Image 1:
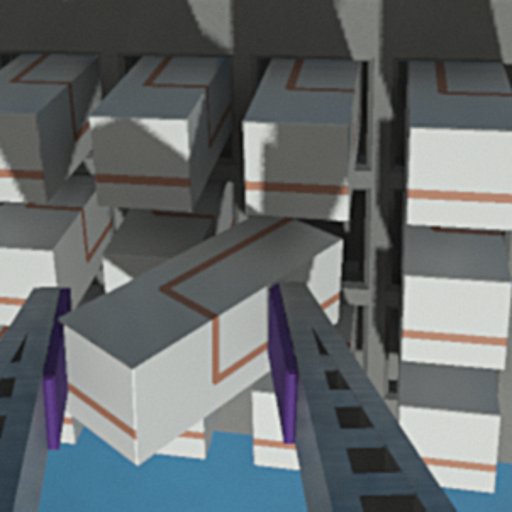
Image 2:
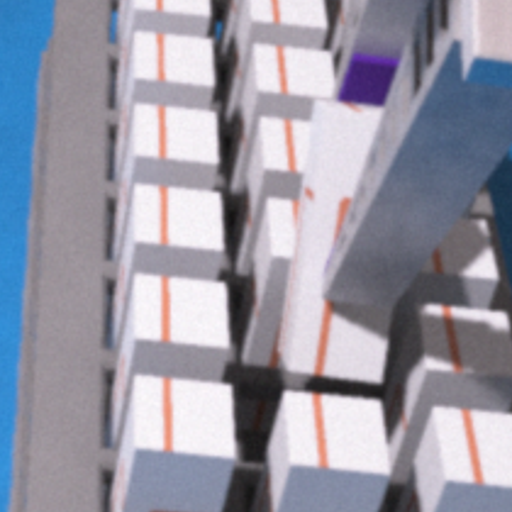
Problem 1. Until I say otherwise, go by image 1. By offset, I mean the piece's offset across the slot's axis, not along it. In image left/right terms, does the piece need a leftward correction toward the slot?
No
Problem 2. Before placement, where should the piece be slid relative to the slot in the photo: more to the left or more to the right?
It should be slid more to the right.
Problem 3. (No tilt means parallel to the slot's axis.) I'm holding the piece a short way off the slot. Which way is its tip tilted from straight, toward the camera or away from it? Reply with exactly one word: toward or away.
toward
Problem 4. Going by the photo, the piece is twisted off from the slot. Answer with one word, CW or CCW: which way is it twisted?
CW
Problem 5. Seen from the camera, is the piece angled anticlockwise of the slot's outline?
No
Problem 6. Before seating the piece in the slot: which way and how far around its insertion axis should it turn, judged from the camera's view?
counterclockwise 3°
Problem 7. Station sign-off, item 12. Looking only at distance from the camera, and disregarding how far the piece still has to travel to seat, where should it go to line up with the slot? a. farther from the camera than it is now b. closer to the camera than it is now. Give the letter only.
a
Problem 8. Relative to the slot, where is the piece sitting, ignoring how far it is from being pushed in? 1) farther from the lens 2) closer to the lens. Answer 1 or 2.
2
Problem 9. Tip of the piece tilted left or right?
Right
